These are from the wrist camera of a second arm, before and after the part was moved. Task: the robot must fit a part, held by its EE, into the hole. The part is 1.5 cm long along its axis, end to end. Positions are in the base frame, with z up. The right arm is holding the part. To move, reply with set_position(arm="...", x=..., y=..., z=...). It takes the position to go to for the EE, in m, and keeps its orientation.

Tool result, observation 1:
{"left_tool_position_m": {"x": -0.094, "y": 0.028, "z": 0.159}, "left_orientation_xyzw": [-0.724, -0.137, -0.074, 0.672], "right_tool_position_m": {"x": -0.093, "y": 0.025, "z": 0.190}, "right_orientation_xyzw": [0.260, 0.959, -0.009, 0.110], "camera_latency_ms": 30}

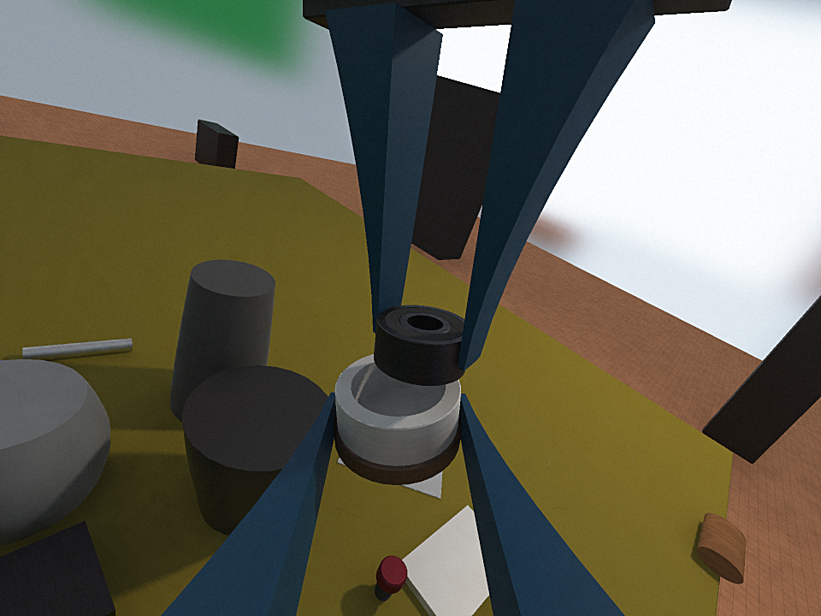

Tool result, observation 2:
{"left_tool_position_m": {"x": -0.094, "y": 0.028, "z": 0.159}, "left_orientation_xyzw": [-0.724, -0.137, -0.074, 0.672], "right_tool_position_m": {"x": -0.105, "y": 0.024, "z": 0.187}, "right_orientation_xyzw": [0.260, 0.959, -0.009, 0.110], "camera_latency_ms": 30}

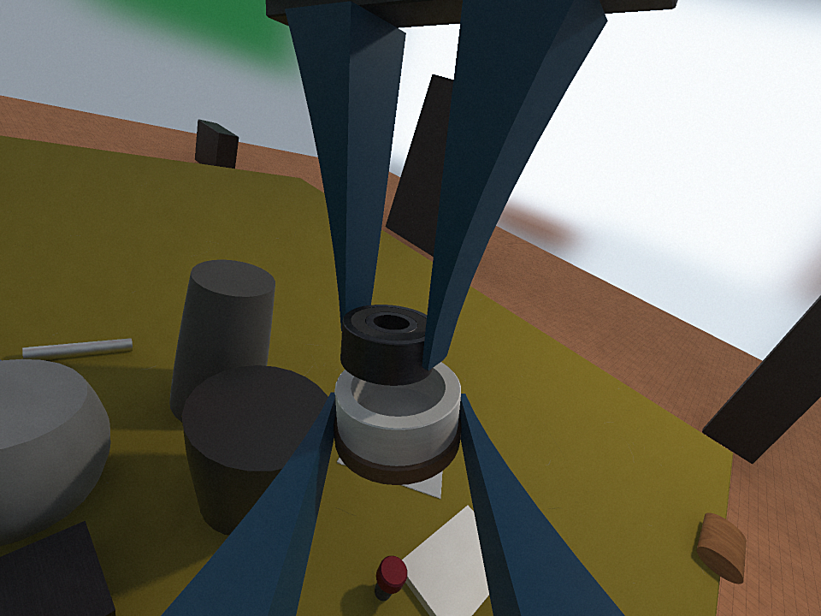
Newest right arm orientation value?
[0.260, 0.959, -0.009, 0.110]
